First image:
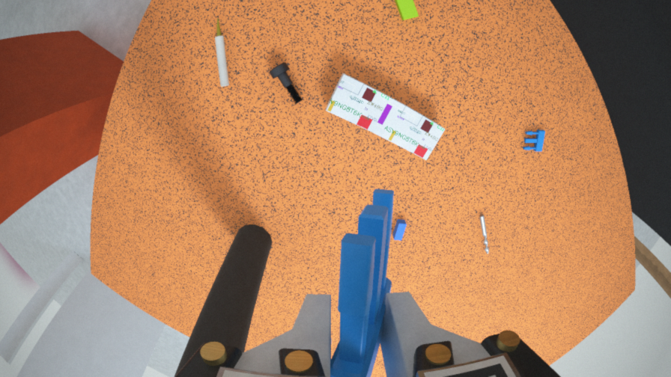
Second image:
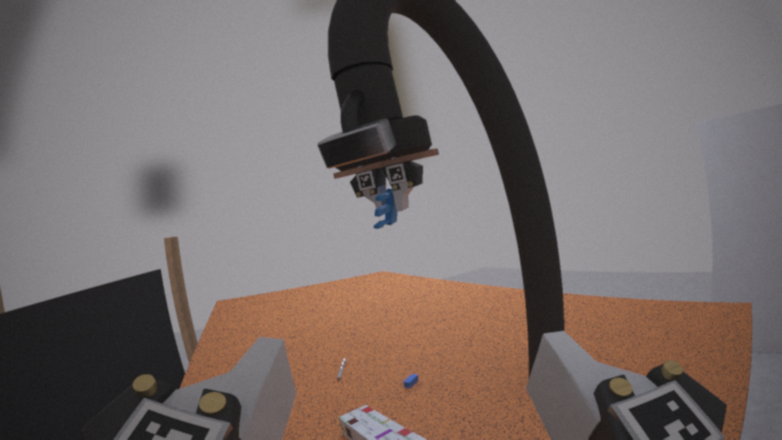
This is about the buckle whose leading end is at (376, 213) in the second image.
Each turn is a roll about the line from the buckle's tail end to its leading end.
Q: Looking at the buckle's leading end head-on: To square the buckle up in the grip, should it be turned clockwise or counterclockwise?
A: Counterclockwise

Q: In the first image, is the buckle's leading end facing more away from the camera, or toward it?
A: Toward

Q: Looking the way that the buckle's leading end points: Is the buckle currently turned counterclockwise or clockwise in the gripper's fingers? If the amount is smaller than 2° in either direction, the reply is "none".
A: Counterclockwise

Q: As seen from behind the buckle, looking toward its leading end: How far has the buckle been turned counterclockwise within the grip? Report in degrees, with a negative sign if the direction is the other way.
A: 18
